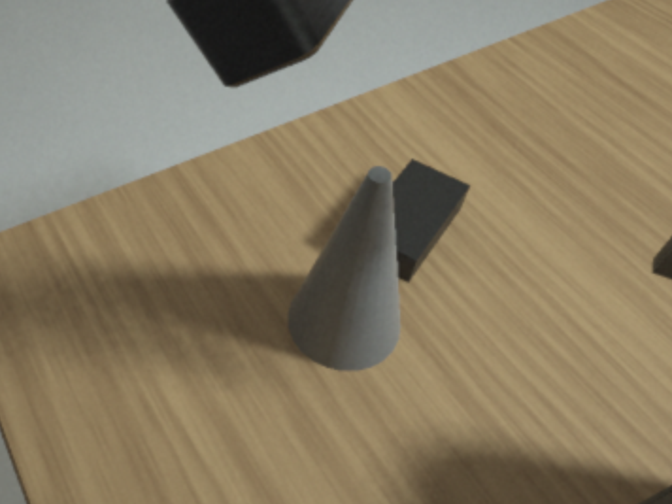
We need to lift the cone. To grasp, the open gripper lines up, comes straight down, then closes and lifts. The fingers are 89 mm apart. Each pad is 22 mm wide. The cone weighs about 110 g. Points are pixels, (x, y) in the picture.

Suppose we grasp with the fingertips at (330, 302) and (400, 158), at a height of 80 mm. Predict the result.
It's held firmly, and lifts cleanly.
